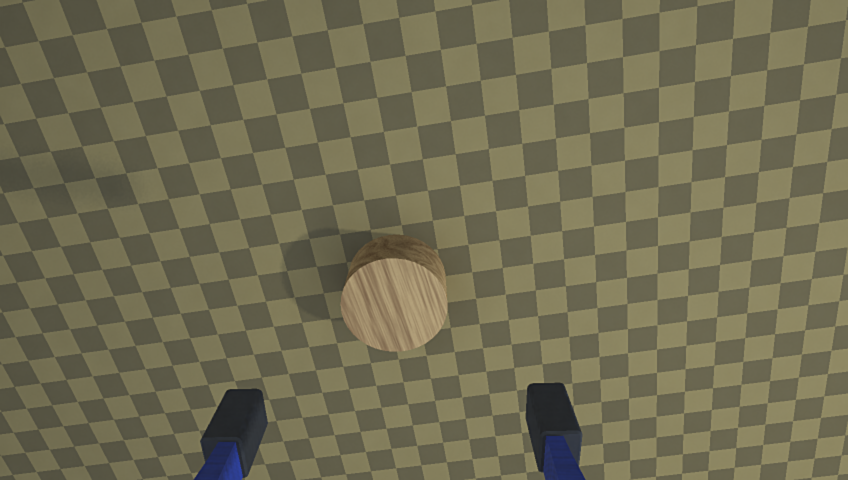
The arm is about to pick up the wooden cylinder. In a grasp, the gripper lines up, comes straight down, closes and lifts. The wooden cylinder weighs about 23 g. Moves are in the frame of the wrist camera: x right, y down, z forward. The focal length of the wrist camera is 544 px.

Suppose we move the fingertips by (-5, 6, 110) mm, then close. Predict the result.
A finger catches its edge, and pushes it aside.

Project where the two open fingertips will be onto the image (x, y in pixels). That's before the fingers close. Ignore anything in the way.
(326, 345) and (469, 342)

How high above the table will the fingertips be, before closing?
16 mm
